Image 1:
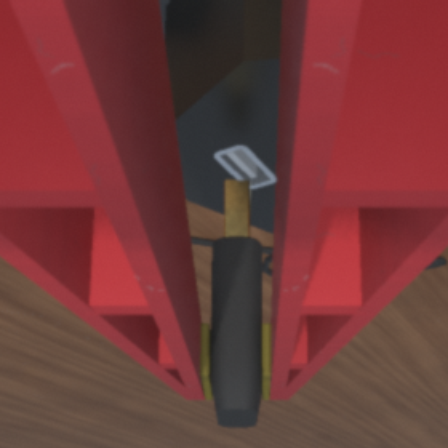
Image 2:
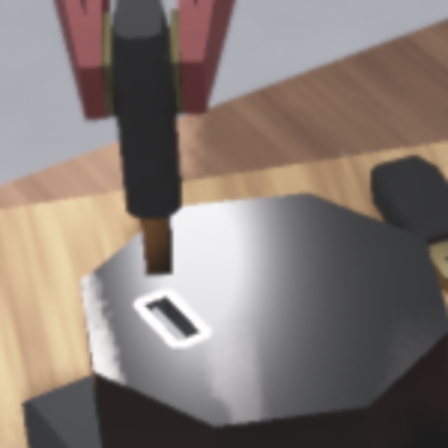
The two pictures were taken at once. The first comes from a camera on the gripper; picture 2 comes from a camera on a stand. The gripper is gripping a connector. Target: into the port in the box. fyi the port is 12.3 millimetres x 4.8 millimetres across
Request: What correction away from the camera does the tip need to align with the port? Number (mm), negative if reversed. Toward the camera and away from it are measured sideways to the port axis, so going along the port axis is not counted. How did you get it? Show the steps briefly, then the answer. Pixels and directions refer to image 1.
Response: Image 1: tip at (238, 196), port at (246, 167)
Image 2: tip at (159, 254), port at (172, 318)
Let g be the gap along the axis, d the offset away from image 1's camera, and s the offset to the right in image 1
s ≈ -1.5 mm
In image 1 it looks 5.0 mm out along the axis: 0.85 g + 0.53 d = 5.0
In image 2 it looks 10.3 mm out along the axis: 0.8 g - 0.6 d - 0.03 s = 10.3
Solving: g = 9.0 mm, d = -5.1 mm
Answer: +5.1
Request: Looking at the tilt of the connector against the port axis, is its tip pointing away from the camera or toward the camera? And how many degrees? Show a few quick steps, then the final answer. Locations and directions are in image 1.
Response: Tip at (238, 196)
30 mm back along its center line: (237, 349)
If it were straight, that would be at (237, 349)
The difference has a component of 0.0 px toward the camera
At about 1.91 px/mm, that's 0.0 / 1.91 = 0.0 mm
Its back end leans asin(0.0 / 30) = 0° that way
Answer: 0°
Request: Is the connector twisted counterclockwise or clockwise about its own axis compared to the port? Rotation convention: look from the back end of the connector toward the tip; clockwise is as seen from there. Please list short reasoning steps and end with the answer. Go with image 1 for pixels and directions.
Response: Across its tip, its midline runs from (225, 196) to (250, 196)
Matched to the port, that would run from (227, 199) to (248, 193)
So it's rolled about 29° clockwise
Answer: Clockwise
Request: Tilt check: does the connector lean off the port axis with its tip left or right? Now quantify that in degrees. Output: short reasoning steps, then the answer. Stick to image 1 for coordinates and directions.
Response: Tip at (238, 196)
30 mm back along its center line: (237, 349)
If it were straight, that would be at (237, 349)
The difference has a component of 0.0 px right
At about 5.67 px/mm, that's 0.0 / 5.67 = 0.0 mm
Its back end leans asin(0.0 / 30) = 0° that way
Answer: 0°
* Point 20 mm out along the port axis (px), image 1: (245, 262)
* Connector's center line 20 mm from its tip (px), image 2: (149, 146)
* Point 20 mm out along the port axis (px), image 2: (163, 214)
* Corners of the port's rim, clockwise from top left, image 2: (141, 304), (166, 294), (204, 333), (178, 343)
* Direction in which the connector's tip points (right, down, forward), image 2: [0.04, 0.65, 0.76]
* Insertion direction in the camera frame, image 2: [0.04, 0.65, 0.76]
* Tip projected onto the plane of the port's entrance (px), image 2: (163, 300)
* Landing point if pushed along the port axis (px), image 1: (238, 153)
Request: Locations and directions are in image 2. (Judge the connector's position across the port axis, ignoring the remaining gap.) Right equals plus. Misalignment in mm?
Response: -1.2 mm
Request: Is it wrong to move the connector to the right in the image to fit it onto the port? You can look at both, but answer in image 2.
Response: No
